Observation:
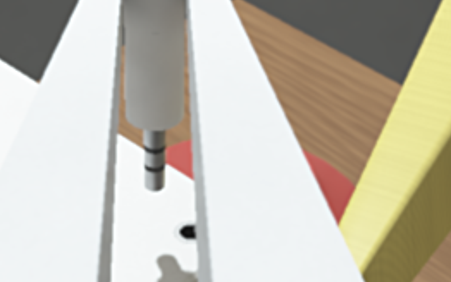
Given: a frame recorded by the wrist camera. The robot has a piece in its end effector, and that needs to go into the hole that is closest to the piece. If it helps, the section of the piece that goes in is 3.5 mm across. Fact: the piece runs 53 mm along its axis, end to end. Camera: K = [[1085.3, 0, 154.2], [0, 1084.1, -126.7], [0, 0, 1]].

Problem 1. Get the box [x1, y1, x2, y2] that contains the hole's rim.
[179, 224, 202, 240]
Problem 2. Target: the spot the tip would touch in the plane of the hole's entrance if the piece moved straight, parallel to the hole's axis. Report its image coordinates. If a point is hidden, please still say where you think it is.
(154, 239)
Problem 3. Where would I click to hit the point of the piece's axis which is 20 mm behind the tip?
(154, 80)
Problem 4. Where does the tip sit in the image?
(154, 187)
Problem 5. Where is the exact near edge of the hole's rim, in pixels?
(191, 240)
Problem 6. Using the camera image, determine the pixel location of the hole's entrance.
(190, 232)
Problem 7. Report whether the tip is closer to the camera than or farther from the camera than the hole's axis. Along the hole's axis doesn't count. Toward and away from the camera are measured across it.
closer
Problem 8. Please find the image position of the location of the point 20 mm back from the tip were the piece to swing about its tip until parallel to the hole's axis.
(154, 80)
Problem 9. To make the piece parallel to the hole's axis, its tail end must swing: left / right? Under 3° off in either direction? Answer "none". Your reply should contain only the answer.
none
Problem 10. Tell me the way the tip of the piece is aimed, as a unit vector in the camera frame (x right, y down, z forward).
[0.00, 0.93, 0.37]
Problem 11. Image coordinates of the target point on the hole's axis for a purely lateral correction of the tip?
(191, 181)
